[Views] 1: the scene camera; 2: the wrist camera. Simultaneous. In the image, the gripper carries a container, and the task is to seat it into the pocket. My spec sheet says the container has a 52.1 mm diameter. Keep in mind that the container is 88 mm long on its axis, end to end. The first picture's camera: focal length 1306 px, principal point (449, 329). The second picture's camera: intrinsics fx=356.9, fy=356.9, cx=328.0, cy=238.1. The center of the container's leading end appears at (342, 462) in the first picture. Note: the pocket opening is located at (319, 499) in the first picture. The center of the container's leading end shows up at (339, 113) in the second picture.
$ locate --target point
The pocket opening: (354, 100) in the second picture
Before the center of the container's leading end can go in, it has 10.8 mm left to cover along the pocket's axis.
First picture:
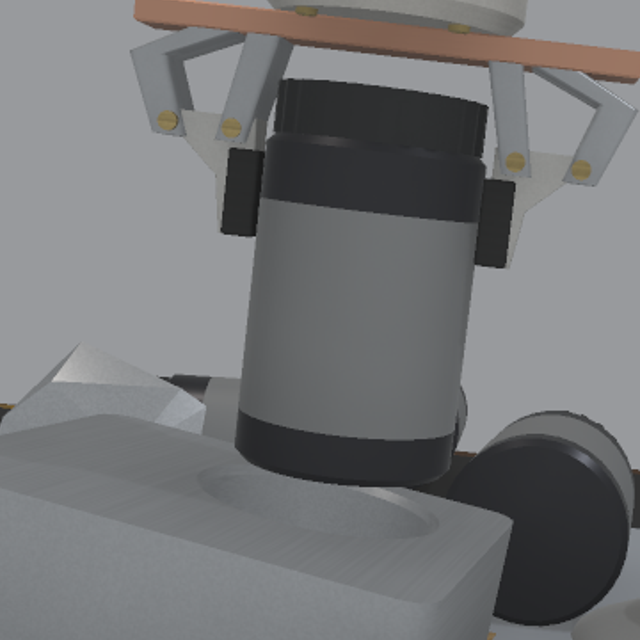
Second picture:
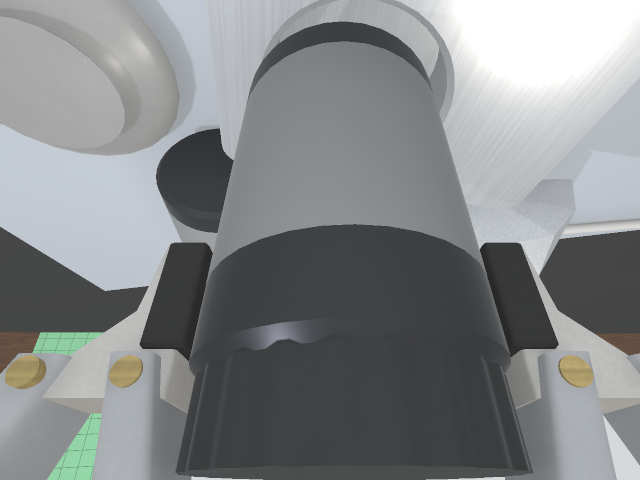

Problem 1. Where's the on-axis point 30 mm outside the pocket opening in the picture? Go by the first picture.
(344, 380)
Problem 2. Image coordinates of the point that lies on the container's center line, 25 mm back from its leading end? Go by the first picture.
(353, 360)
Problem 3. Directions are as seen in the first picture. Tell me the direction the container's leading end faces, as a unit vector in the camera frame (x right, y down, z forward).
[-0.12, 0.99, 0.10]
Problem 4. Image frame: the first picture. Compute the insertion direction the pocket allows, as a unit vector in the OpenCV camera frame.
[-0.21, 0.97, 0.08]
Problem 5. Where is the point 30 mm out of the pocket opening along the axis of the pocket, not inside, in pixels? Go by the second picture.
(348, 168)
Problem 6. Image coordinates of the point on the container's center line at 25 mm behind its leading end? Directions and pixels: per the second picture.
(341, 174)
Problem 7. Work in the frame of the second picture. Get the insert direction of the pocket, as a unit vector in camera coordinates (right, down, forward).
[0.09, -0.82, 0.56]
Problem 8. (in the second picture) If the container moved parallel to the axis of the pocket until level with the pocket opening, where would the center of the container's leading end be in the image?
(342, 91)
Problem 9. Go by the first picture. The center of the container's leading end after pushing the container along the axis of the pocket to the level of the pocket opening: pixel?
(332, 505)
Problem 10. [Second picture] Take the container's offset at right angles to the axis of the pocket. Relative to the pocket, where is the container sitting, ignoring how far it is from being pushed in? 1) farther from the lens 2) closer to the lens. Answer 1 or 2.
2
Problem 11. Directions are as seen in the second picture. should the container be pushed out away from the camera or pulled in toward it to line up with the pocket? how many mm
pushed out away from the camera, 2.8 mm
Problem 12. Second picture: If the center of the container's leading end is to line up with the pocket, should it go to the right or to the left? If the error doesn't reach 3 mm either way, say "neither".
right
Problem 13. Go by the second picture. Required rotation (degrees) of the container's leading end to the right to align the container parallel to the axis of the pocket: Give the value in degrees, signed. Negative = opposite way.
5
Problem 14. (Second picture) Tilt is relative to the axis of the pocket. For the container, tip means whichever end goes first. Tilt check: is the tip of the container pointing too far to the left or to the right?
left
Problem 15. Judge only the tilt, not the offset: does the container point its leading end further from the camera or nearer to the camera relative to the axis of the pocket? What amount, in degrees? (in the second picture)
2 deg further
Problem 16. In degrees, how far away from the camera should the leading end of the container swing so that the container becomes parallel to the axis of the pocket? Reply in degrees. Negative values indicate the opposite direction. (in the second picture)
-2
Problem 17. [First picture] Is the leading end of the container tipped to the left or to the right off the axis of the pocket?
right
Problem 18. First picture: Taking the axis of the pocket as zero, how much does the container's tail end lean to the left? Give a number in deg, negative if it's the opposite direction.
5
